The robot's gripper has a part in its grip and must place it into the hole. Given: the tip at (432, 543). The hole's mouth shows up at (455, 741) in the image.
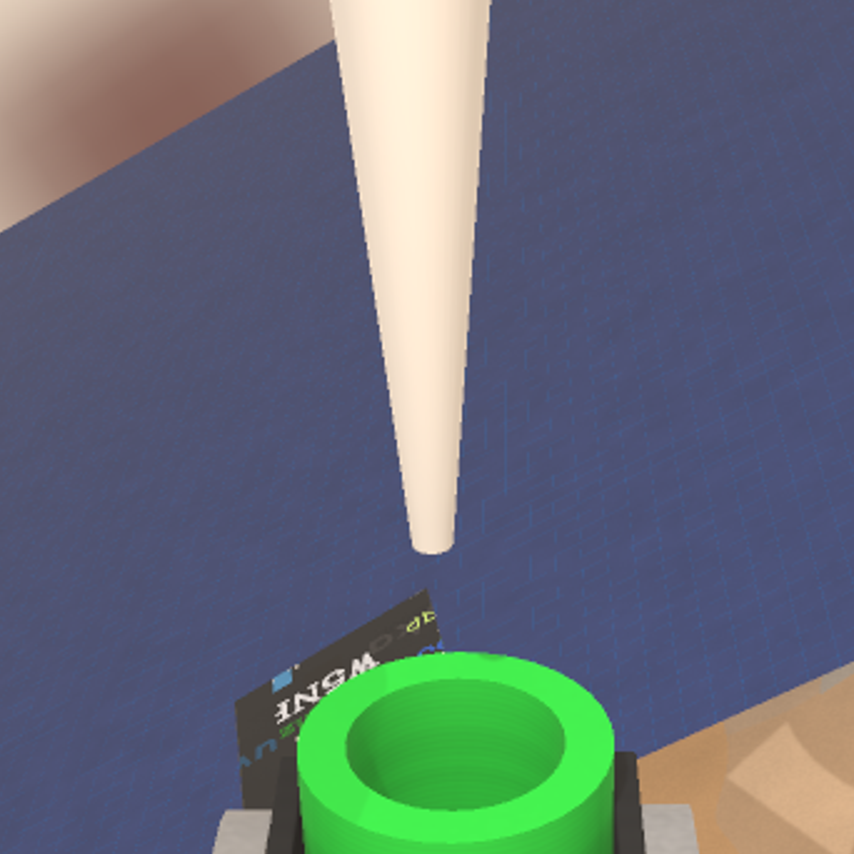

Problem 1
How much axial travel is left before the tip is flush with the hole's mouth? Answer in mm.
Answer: 12.0 mm
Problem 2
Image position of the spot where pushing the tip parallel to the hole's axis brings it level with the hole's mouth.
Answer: (439, 715)
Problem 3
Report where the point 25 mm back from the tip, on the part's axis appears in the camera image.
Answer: (415, 113)
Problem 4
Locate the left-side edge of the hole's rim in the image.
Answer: (345, 746)
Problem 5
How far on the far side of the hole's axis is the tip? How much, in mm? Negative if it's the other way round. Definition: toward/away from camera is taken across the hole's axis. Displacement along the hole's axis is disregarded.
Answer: 2.6
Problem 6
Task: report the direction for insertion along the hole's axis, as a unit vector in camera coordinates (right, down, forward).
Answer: [0.02, 0.83, 0.55]
